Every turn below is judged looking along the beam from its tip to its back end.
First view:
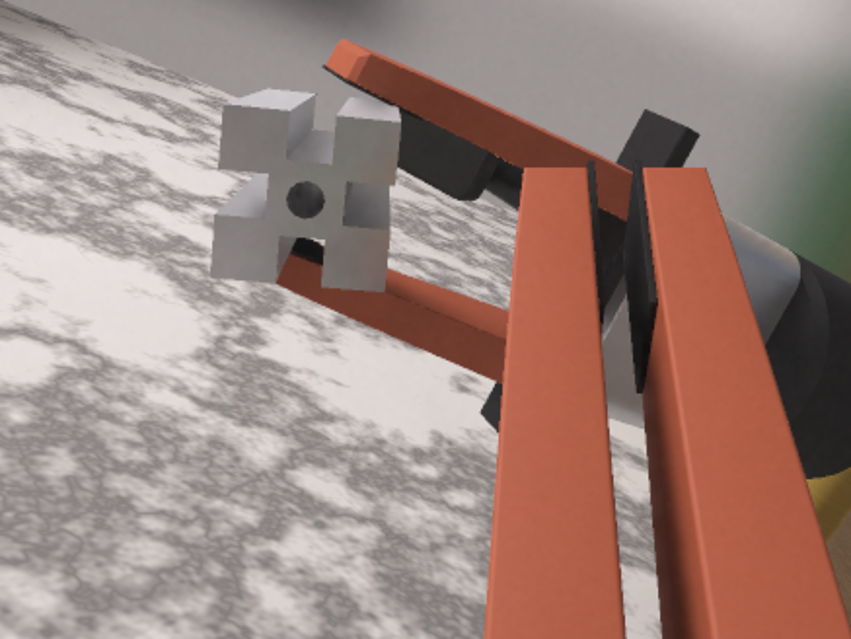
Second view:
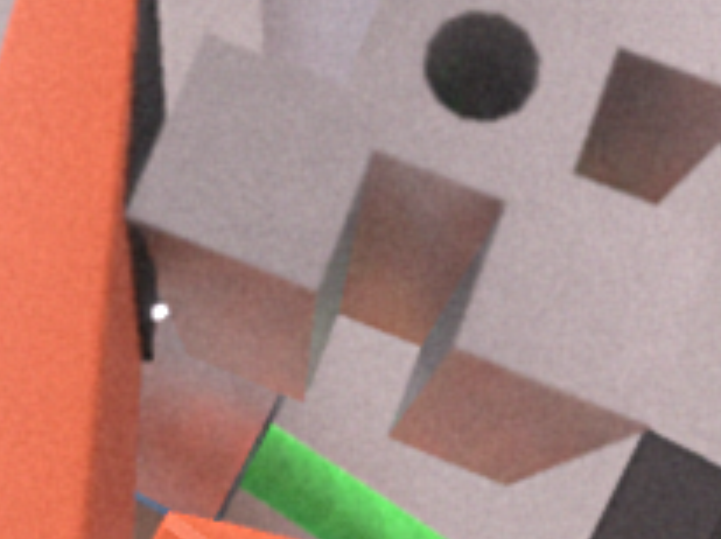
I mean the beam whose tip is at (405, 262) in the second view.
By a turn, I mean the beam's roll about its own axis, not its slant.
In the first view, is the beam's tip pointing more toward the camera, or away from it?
toward

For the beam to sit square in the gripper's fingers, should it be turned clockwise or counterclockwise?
clockwise

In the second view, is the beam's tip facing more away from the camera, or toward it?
away
